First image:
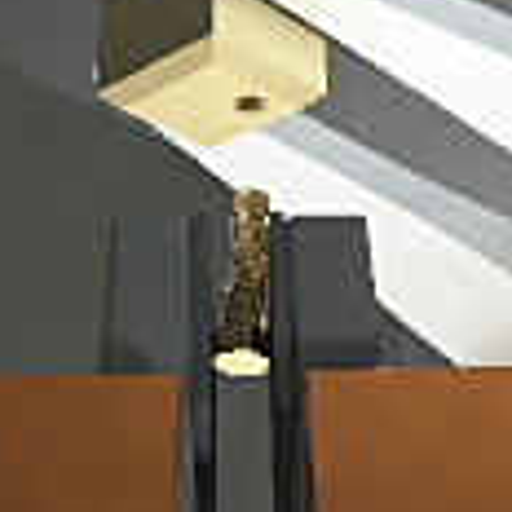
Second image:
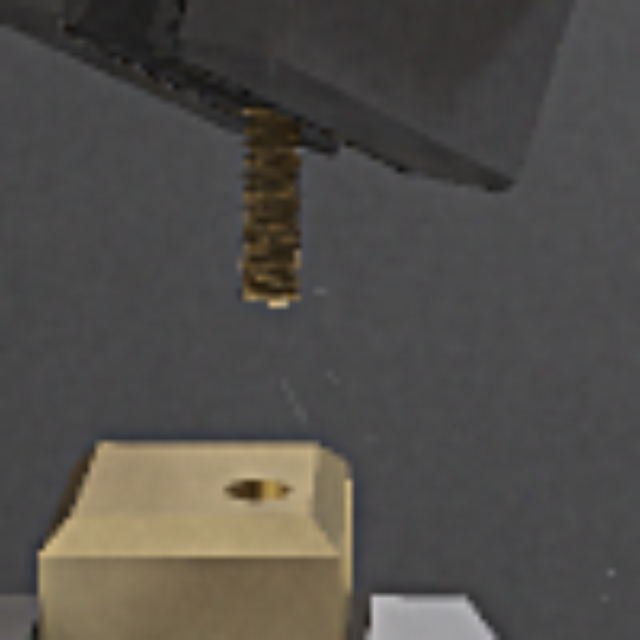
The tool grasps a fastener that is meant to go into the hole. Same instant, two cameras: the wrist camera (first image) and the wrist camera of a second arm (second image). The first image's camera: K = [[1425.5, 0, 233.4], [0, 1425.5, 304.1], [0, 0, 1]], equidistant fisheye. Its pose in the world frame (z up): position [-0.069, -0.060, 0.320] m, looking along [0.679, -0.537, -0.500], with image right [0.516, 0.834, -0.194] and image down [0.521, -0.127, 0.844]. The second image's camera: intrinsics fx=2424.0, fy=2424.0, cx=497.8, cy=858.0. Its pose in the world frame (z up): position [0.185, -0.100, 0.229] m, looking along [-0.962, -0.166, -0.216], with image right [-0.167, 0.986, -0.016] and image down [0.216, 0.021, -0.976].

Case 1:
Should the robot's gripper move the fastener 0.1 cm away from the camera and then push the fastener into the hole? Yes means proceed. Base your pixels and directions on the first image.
No. Swing the fastener's rear end 3.6° right and 7.6° away from the camera, pivoting on its tip. Then make that move, and guide it straight in.
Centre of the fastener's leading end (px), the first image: (252, 196)
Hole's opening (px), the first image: (250, 104)
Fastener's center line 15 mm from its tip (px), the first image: (244, 316)
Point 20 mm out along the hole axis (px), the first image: (252, 266)
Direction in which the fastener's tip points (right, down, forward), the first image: [0.06, -0.88, 0.47]
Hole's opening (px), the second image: (258, 490)
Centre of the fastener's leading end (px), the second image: (269, 298)
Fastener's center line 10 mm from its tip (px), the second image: (273, 133)
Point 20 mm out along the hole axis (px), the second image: (248, 177)
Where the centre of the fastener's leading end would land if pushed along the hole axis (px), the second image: (274, 485)
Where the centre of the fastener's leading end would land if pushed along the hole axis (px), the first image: (251, 98)
